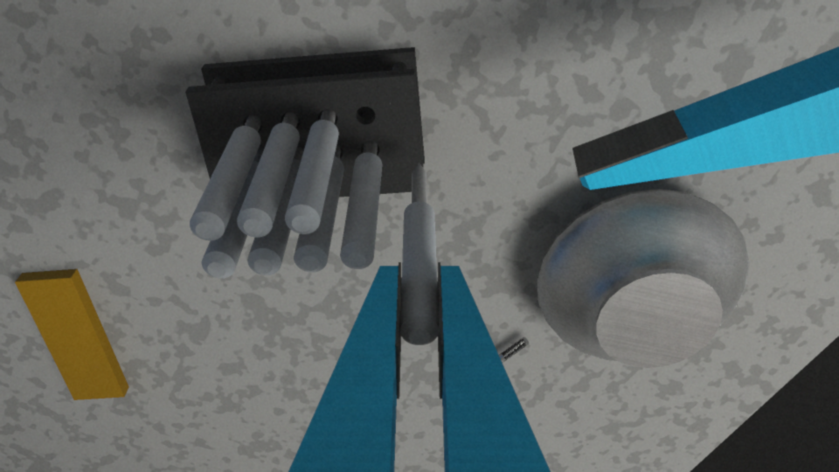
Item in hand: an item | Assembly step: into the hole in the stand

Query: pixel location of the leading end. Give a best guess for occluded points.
(419, 164)
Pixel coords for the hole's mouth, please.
(365, 115)
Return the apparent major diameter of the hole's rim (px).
20 px
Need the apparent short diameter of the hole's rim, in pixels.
18 px
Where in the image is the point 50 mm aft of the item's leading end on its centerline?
(419, 254)
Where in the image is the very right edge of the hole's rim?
(375, 116)
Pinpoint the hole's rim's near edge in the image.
(366, 106)
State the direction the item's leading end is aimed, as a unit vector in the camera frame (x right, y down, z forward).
[0.00, -0.55, 0.83]
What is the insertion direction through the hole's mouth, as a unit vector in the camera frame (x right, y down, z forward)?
[0.00, -0.56, 0.83]
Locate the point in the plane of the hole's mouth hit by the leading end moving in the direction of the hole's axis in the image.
(419, 151)
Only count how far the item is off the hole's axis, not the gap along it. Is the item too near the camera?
No
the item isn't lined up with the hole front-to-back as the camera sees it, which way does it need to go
forward, toward the camera
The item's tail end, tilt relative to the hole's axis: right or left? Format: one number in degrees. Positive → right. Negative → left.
0
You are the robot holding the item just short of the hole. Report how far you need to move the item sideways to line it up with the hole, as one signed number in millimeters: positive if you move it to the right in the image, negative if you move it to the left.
-18.0 mm
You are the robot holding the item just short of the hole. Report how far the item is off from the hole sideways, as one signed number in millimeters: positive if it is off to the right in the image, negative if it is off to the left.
+18.0 mm
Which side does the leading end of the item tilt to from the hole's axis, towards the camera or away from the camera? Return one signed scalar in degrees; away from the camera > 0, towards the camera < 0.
0
